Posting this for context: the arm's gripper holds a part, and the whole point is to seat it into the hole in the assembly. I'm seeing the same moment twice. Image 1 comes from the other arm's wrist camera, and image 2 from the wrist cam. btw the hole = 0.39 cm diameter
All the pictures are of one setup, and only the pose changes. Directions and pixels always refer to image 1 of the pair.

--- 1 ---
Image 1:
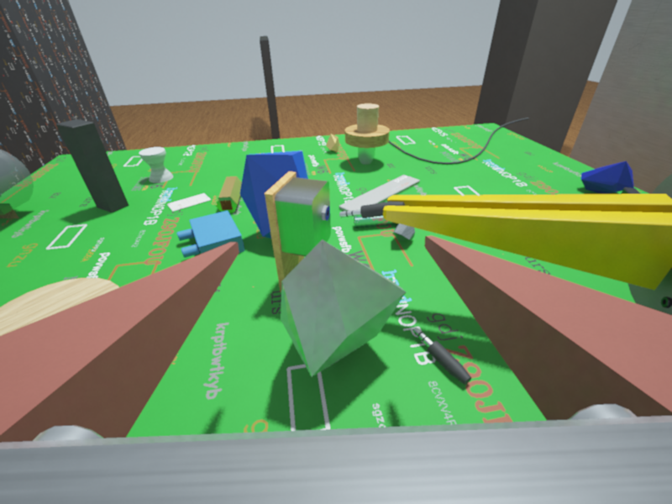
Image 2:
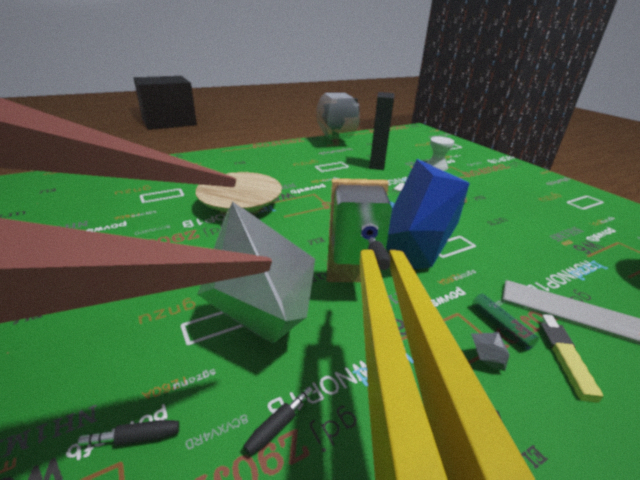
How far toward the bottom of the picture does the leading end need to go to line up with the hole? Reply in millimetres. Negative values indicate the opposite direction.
0.0
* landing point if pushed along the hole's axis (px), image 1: (327, 213)

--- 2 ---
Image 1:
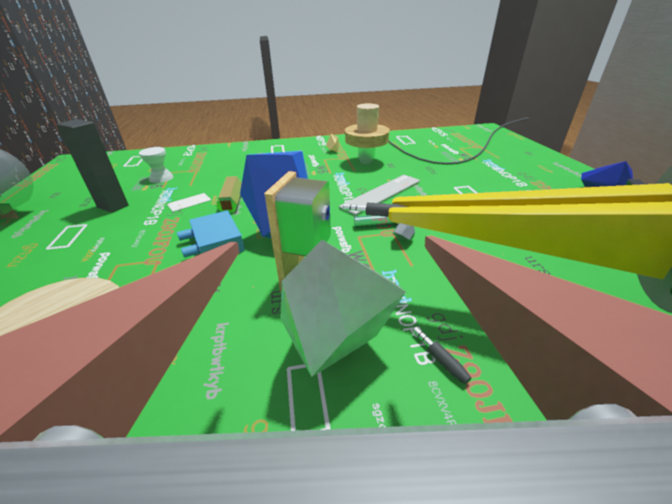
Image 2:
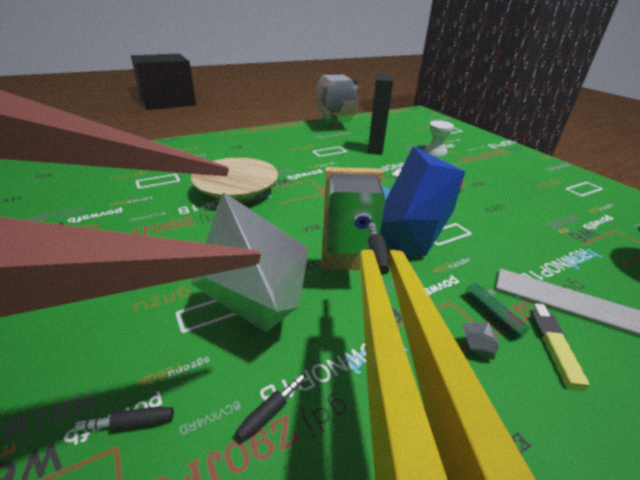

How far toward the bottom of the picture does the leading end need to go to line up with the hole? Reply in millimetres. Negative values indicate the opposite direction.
+4.9
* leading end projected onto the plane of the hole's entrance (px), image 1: (329, 204)
